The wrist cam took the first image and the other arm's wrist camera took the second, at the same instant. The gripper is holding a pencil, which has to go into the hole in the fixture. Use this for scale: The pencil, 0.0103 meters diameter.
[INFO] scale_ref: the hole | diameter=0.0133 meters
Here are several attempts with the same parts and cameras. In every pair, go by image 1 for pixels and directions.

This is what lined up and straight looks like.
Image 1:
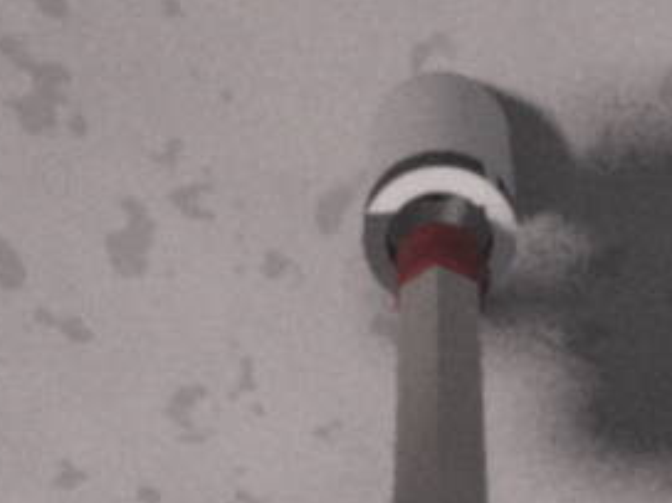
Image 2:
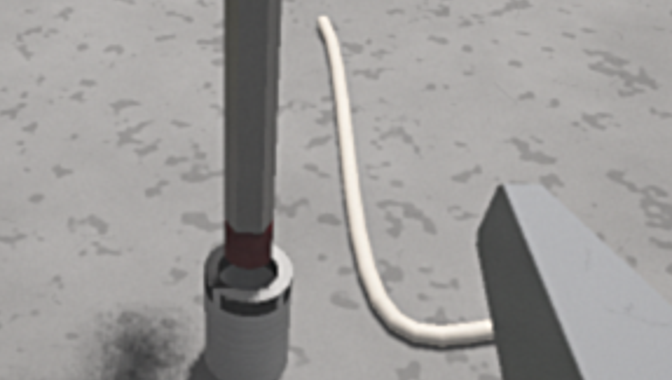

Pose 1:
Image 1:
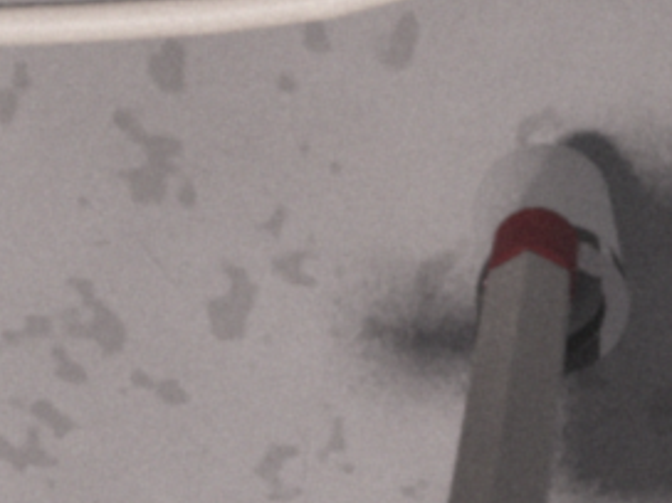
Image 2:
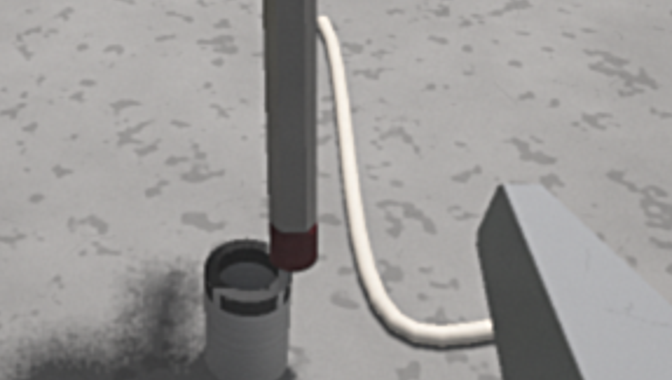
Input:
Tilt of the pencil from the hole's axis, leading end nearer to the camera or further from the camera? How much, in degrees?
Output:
2 degrees nearer
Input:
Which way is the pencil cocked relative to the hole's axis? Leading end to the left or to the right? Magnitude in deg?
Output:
8 degrees right
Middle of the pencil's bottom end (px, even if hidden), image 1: (536, 242)
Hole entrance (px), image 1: (552, 311)
